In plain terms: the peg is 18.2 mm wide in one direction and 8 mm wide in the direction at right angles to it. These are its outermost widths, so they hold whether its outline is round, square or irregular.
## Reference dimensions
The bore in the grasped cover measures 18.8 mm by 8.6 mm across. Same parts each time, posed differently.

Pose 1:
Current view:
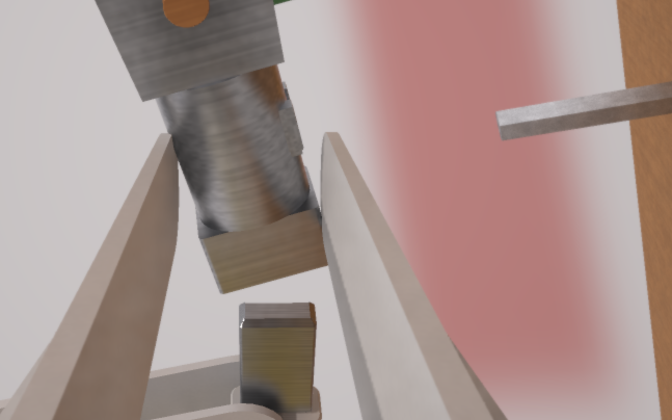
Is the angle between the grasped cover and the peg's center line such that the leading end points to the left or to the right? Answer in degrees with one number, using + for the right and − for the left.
+14
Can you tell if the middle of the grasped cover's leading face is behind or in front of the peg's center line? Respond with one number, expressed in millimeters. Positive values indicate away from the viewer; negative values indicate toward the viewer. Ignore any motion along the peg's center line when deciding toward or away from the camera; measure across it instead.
-4
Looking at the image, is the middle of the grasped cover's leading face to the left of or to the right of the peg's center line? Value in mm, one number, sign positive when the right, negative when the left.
-1
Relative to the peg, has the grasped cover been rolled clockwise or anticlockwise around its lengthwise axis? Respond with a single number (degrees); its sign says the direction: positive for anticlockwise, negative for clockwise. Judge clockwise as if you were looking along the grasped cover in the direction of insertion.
+7
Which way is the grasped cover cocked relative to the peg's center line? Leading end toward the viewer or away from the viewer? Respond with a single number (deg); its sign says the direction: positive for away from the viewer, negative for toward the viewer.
+3
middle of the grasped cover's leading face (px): (272, 257)
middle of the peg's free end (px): (277, 310)

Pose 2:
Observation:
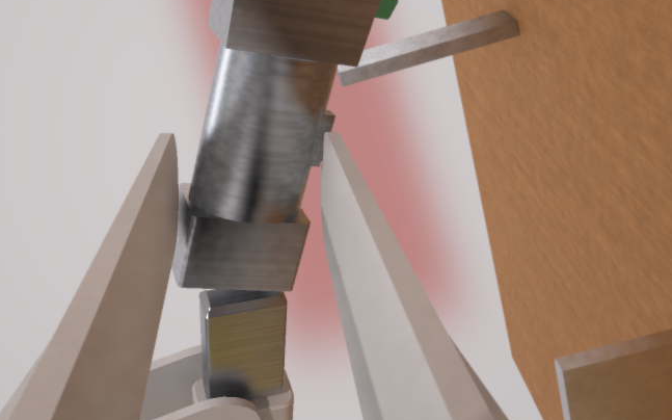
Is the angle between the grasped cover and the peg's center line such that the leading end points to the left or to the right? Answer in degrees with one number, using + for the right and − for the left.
-12
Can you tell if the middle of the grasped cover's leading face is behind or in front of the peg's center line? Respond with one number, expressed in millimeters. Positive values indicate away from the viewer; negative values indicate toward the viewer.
0
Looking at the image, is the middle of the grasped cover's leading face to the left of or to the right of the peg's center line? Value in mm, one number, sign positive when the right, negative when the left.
-3
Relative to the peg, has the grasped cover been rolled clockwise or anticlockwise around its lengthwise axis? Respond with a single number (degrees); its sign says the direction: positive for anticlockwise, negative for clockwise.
0
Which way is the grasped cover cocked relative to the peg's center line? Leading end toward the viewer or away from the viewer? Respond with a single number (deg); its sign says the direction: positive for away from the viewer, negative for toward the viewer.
-14
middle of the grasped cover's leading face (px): (228, 271)
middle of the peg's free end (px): (243, 293)

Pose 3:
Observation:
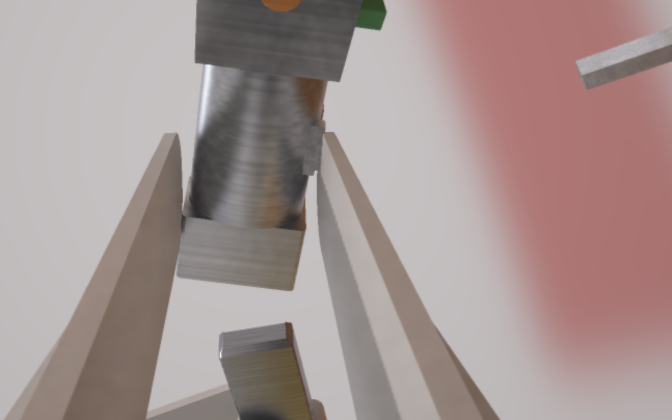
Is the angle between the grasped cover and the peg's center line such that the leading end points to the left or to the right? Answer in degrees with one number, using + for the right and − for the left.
-19
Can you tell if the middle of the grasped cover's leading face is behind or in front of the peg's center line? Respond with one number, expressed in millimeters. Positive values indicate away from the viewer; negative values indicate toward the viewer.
-5
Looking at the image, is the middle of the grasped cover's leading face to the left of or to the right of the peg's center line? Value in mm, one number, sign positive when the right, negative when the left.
+1
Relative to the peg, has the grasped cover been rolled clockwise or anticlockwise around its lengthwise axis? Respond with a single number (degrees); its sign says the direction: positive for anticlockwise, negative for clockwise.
-3
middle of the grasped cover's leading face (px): (236, 262)
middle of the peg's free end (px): (254, 335)

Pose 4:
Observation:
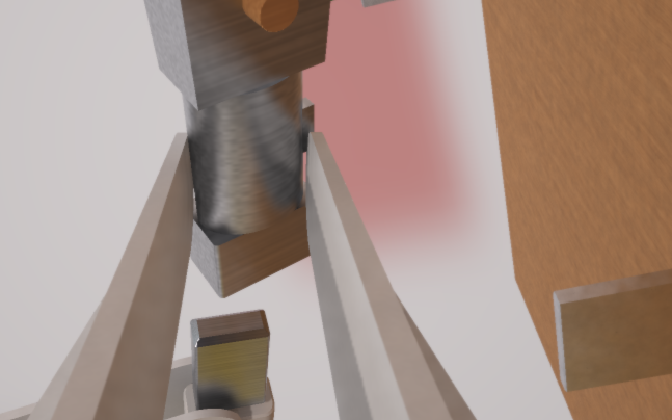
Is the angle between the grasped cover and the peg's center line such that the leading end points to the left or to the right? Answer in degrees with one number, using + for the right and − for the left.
+4
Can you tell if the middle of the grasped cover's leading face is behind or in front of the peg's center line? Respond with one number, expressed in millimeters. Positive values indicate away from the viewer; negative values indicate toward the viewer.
+3
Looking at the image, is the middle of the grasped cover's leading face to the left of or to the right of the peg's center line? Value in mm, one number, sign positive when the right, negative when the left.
+5
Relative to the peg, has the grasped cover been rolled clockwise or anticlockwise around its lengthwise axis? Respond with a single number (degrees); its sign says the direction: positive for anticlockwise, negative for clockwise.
+20
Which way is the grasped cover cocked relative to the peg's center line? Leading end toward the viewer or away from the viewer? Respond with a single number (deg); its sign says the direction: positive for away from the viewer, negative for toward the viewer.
-2
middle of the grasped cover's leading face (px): (254, 254)
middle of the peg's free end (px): (230, 324)

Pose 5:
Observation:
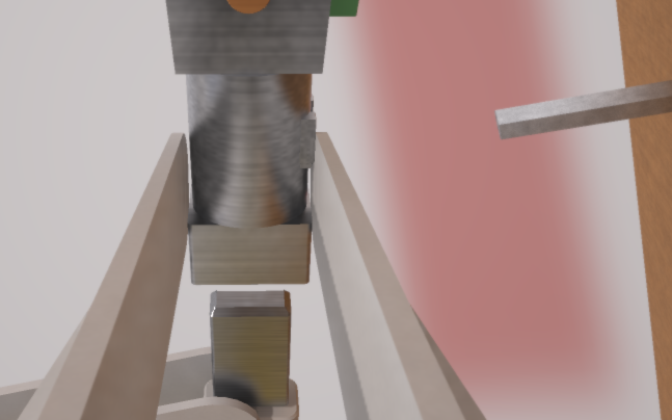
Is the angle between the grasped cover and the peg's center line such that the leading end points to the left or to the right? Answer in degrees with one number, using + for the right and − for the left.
0
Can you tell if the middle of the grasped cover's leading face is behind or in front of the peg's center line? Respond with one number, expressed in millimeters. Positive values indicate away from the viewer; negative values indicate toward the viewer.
0
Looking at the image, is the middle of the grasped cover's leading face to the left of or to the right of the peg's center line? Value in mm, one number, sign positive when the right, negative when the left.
0
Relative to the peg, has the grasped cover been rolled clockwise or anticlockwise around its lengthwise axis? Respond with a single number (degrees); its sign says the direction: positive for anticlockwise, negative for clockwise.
0
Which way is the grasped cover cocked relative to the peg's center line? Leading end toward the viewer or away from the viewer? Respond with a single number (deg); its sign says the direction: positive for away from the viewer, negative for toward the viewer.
0
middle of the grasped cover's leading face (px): (250, 262)
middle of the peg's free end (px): (250, 298)

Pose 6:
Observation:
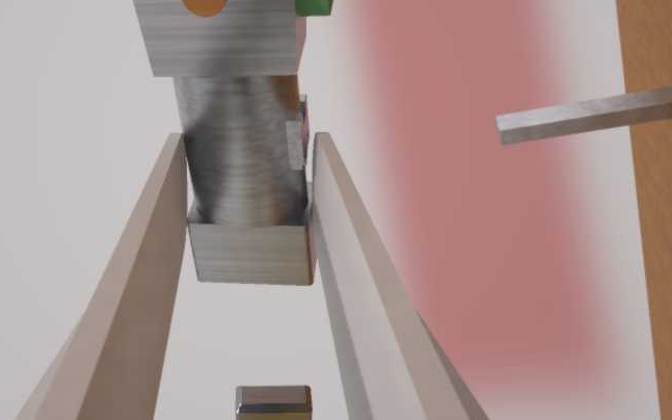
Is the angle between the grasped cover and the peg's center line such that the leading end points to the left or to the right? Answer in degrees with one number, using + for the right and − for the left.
+6
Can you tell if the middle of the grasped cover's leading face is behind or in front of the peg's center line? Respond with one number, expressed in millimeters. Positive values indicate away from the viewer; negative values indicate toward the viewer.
+4
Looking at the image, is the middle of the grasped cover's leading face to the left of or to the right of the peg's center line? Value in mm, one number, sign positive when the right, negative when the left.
-4
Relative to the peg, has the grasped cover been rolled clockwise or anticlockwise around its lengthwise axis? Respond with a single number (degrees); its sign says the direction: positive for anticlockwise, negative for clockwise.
-10
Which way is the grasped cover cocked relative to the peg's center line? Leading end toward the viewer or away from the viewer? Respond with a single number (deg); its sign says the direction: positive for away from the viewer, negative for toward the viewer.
0
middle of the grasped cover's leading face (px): (259, 261)
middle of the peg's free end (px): (273, 394)

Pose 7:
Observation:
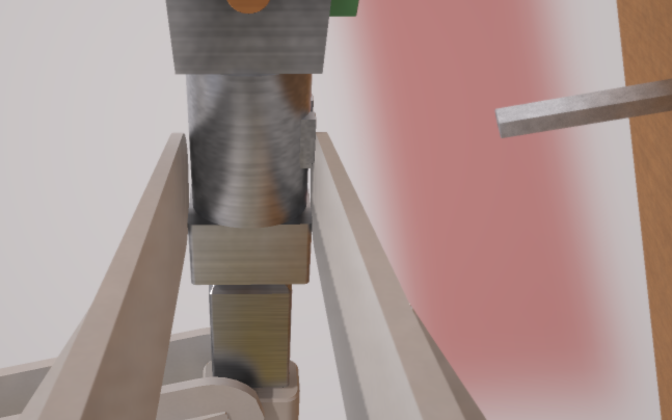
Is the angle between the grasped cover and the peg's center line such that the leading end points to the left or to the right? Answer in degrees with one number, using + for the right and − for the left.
0
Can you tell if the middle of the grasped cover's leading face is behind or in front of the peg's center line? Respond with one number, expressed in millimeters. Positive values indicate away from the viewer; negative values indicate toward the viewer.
0
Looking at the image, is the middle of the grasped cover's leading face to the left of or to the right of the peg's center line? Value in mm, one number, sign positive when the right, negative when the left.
0
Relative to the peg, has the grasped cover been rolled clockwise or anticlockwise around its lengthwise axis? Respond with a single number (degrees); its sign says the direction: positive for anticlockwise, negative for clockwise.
0
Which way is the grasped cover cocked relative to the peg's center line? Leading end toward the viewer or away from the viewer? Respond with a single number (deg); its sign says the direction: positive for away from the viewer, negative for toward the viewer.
0
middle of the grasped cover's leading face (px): (250, 262)
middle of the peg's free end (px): (250, 276)
